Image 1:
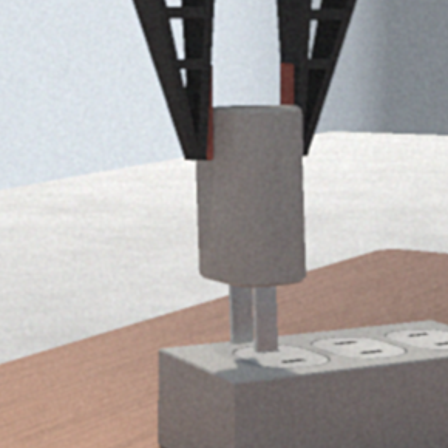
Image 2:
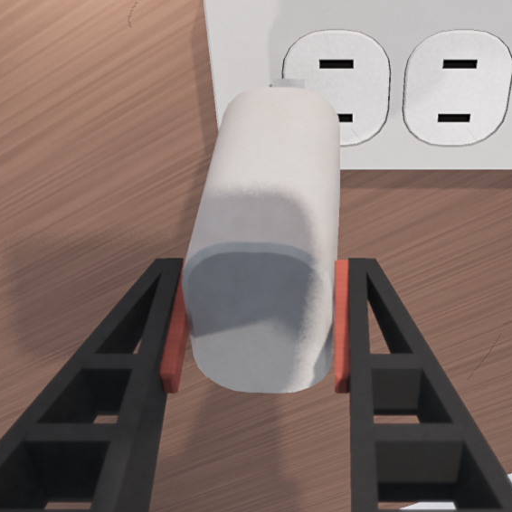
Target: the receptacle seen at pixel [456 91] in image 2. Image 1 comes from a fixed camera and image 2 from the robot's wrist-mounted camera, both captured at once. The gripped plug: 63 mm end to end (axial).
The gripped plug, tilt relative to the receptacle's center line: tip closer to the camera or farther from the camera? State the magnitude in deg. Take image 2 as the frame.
farther, 2 degrees
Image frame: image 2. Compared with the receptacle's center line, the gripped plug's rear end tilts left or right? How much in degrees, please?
left, 2 degrees
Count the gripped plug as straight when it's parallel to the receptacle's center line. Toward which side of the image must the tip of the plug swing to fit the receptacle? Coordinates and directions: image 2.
Left
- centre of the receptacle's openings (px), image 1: (358, 347)
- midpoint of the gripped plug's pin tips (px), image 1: (254, 347)
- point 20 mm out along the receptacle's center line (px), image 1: (359, 275)
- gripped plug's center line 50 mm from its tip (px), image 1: (247, 158)
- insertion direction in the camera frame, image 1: [-0.01, 1.00, 0.07]
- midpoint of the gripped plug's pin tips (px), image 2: (290, 109)
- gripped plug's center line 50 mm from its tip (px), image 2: (267, 268)
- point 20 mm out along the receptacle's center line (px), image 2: (468, 146)
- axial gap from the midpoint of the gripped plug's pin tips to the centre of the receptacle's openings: 4 mm
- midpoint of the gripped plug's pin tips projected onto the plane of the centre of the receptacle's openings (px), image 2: (291, 100)
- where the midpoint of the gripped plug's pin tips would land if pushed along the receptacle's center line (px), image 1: (254, 360)
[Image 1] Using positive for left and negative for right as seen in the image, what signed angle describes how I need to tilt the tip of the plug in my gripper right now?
2°
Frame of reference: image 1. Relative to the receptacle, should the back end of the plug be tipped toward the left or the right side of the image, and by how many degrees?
Toward the right side, 2 degrees
